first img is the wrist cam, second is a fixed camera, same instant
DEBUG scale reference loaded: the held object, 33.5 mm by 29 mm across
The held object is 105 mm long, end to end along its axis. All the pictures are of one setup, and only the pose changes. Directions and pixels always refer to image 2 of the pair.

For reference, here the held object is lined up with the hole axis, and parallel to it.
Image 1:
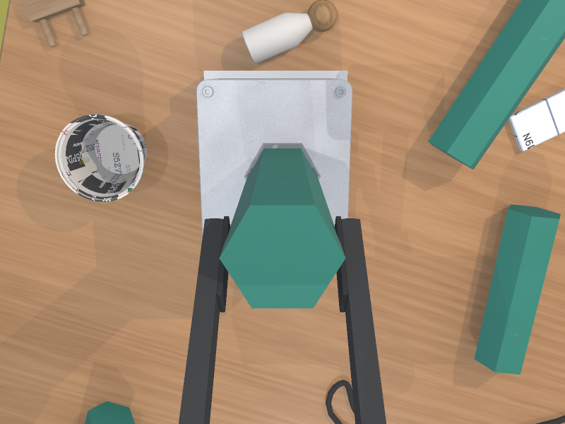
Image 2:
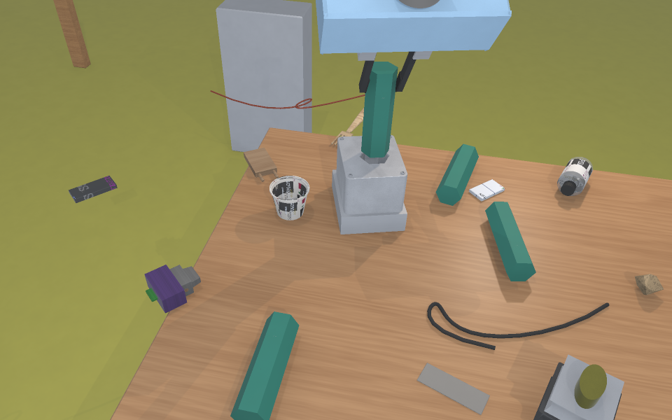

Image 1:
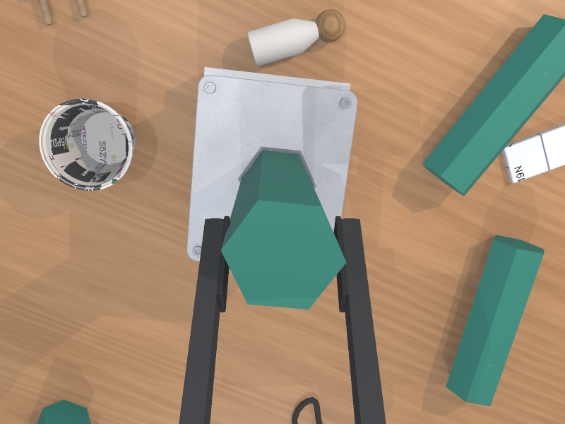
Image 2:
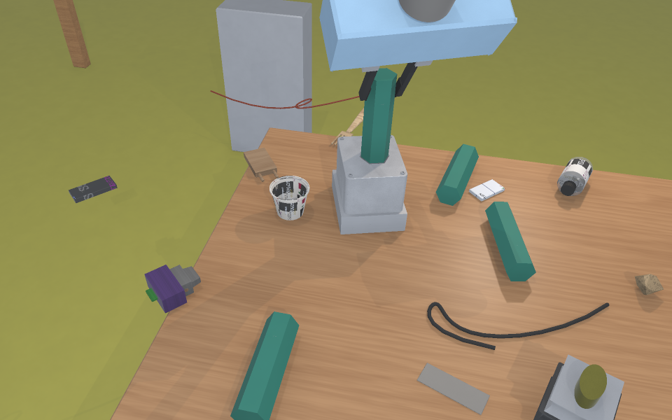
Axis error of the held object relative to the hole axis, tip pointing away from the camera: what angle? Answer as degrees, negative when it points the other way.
0

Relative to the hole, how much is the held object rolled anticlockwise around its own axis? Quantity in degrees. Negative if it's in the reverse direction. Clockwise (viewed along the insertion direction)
0

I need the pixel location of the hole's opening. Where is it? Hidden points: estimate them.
[374, 155]

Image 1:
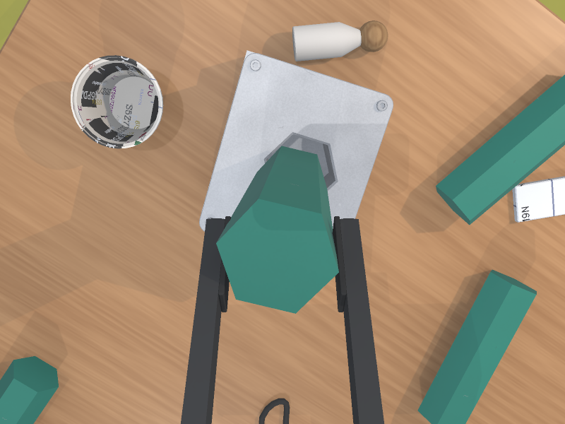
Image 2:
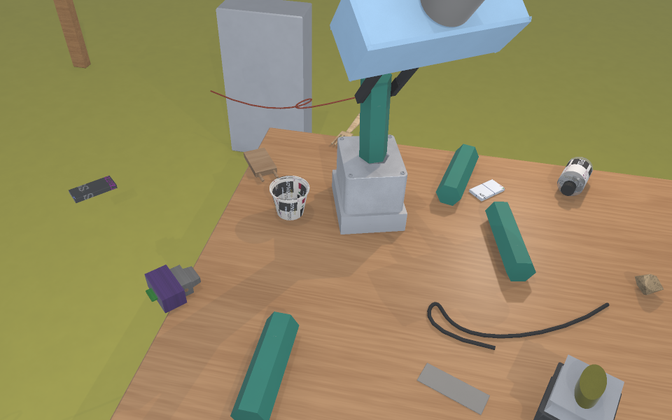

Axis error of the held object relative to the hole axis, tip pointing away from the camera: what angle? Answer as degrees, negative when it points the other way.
5

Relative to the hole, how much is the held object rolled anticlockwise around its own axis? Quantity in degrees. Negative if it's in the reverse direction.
4

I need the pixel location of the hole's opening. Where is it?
[374, 155]

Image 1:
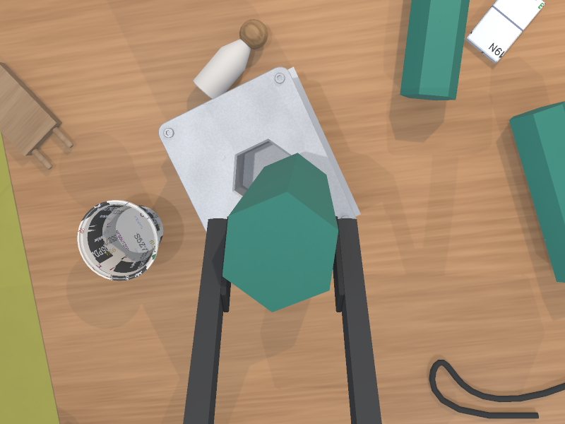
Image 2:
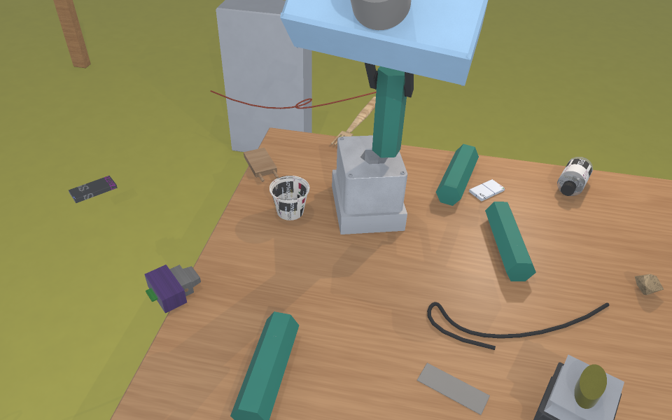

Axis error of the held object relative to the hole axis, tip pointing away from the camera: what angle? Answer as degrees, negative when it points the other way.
4

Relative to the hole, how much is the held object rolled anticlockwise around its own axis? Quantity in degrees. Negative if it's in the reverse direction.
-2

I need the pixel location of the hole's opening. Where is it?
[374, 155]

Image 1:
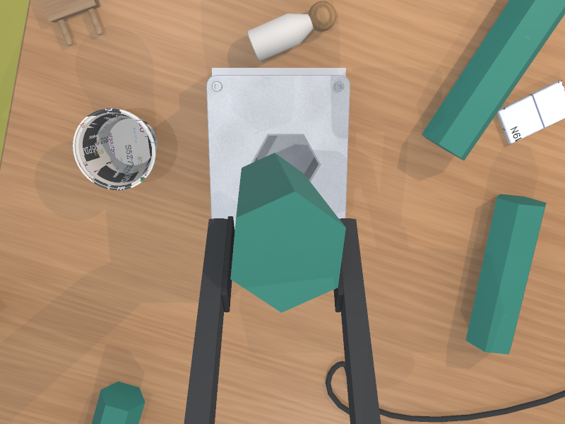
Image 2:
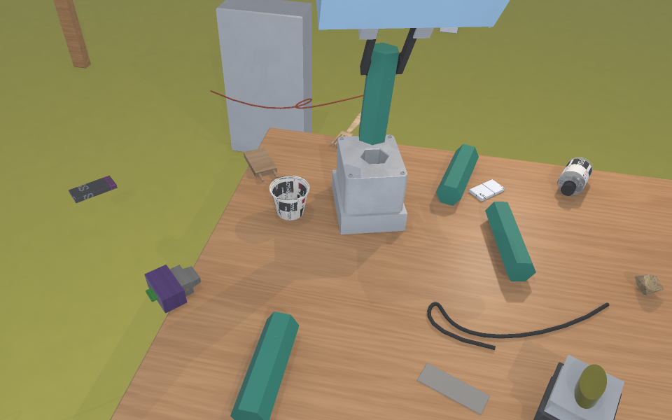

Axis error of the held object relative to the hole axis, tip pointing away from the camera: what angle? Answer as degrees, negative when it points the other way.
-4

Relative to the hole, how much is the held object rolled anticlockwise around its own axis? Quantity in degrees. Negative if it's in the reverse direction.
24

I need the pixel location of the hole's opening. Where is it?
[374, 155]

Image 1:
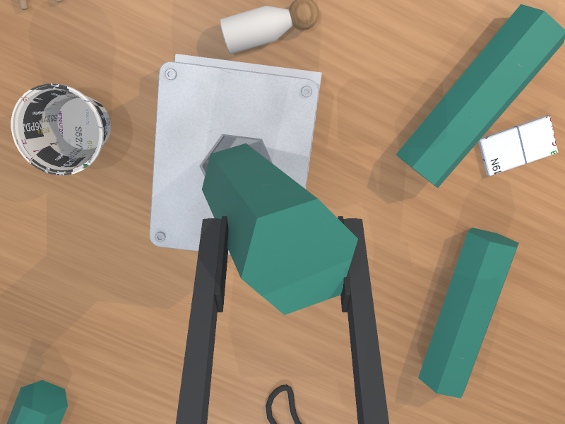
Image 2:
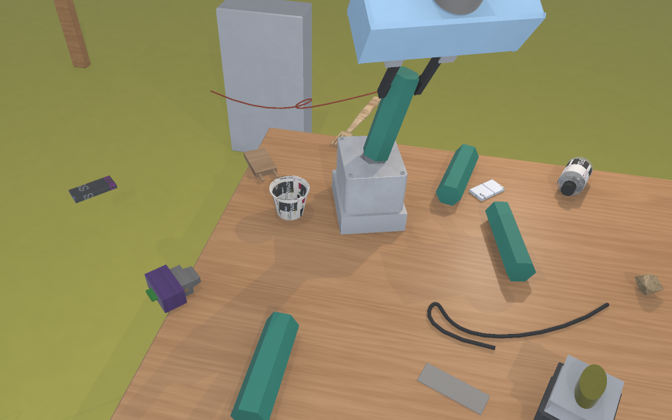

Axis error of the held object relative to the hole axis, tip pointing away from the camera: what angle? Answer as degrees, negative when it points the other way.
-4

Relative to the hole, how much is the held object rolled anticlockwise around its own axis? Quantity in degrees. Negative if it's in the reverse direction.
22

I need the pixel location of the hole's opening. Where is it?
[374, 155]
